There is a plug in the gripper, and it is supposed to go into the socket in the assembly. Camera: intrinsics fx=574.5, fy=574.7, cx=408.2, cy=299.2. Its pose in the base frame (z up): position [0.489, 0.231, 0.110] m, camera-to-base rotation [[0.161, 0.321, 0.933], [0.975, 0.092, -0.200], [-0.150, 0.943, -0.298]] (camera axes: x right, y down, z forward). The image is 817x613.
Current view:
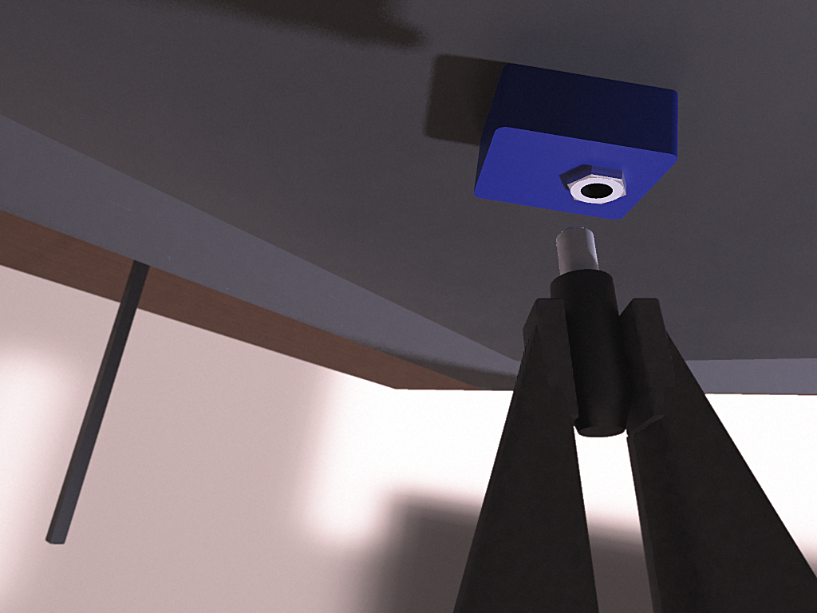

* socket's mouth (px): [596, 190]
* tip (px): [573, 233]
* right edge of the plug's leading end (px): [586, 232]
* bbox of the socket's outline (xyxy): [580, 183, 612, 198]
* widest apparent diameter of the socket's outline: 32 px
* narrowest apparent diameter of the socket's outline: 15 px
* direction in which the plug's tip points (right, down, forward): [0.02, -0.88, 0.47]
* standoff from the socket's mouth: 25.8 mm
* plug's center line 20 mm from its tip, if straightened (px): [568, 313]
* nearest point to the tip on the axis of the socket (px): [591, 274]
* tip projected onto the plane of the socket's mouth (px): [580, 140]
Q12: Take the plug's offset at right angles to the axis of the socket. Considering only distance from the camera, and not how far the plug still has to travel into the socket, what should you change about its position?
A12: Move it farther from the camera
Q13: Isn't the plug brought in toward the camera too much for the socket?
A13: Yes
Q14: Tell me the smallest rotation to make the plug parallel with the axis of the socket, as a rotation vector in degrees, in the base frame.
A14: [9, 9, 0]
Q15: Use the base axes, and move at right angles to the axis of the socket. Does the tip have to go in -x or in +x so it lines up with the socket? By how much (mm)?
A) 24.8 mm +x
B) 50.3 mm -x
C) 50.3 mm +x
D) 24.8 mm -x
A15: A
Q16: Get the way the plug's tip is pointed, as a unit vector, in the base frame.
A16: [0.16, -0.15, -0.97]
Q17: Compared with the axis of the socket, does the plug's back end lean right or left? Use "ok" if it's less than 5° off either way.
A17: right
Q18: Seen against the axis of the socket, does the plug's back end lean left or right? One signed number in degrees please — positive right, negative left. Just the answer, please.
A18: 9.7
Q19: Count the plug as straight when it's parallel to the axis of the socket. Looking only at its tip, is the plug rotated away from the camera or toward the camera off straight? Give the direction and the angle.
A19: Away from the camera, 8.6°
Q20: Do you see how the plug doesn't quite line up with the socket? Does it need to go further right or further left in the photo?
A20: It needs to go further right.
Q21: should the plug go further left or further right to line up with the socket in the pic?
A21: further right
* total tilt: 12.9°
